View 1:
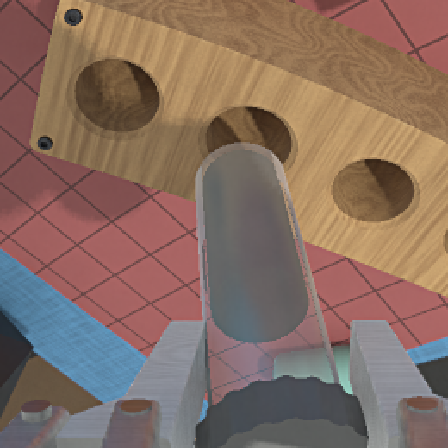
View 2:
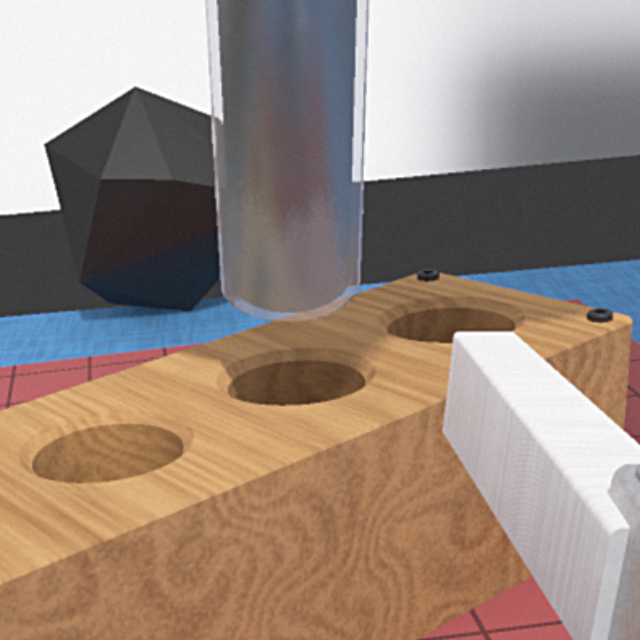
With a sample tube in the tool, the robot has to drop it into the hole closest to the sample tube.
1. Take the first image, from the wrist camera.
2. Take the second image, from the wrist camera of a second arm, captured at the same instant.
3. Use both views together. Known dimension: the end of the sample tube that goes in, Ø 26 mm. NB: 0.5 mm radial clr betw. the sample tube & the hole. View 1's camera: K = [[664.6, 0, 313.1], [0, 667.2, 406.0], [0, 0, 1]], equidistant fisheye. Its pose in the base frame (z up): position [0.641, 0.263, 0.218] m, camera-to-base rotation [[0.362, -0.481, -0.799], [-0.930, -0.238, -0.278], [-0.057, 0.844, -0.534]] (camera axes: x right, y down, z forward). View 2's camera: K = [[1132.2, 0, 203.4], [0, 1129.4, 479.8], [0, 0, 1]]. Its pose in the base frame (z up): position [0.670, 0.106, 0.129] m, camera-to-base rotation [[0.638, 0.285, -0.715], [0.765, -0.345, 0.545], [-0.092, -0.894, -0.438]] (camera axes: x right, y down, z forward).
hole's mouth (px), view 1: [247, 146]
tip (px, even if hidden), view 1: [240, 180]
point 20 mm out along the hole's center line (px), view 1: [238, 186]
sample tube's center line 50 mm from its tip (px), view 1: [256, 286]
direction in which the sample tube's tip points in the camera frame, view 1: [-0.16, -0.74, 0.65]
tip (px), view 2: [290, 287]
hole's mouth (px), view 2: [295, 375]
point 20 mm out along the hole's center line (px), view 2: [289, 275]
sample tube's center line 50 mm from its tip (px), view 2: [287, 17]
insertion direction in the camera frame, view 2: [0.09, 0.89, 0.44]
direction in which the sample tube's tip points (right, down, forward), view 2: [0.06, 0.75, 0.66]
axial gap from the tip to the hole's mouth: 17.8 mm
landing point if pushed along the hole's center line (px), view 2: [295, 375]
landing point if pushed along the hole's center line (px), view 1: [248, 145]
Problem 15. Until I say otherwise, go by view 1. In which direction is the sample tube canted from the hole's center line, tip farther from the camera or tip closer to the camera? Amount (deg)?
farther, 12°
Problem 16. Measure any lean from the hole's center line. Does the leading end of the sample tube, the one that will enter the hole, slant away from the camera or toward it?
away
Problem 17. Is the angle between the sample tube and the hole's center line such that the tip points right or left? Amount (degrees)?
left, 10°
